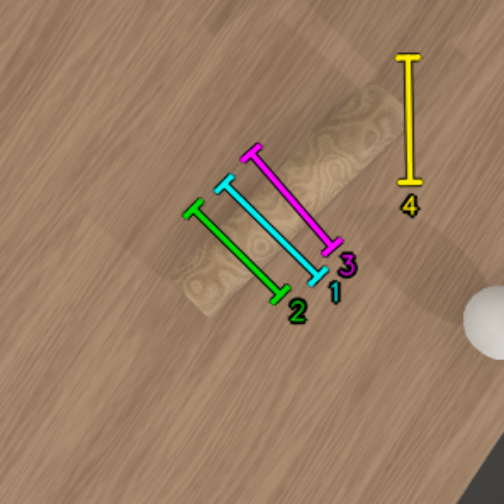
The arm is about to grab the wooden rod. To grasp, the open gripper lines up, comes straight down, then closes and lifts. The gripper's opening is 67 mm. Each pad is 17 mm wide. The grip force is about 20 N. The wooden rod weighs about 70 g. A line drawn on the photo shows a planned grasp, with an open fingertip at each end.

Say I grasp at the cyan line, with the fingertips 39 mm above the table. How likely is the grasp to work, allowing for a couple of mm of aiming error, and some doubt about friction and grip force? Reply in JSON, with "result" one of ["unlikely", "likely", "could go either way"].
{"result": "unlikely"}
